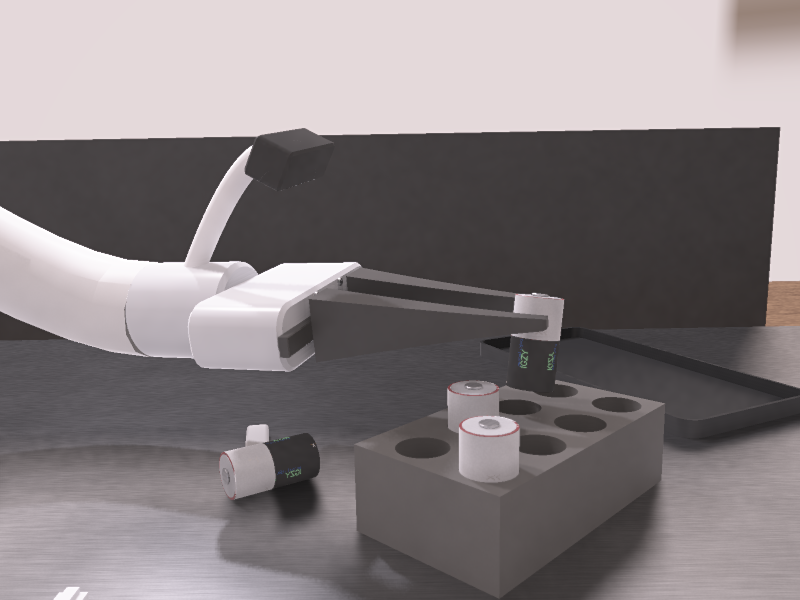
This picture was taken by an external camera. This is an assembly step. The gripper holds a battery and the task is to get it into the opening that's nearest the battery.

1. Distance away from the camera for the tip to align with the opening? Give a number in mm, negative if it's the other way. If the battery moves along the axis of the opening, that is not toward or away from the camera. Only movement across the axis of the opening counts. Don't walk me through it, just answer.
1

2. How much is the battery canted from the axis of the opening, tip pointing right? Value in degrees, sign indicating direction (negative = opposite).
-5

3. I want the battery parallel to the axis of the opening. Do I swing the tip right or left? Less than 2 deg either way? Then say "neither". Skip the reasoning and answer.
right

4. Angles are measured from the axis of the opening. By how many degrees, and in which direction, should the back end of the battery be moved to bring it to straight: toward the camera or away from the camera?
8°, toward the camera

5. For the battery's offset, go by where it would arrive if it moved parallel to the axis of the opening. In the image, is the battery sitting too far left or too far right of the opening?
Right
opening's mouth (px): (517, 407)
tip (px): (529, 387)
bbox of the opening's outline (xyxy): [492, 399, 541, 415]
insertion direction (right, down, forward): [0.02, 0.98, 0.18]
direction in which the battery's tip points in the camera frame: [-0.10, 0.99, 0.06]
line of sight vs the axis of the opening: 71 deg

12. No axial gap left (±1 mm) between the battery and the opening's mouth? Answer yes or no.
no
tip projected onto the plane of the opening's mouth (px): (529, 408)
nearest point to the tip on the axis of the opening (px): (517, 386)
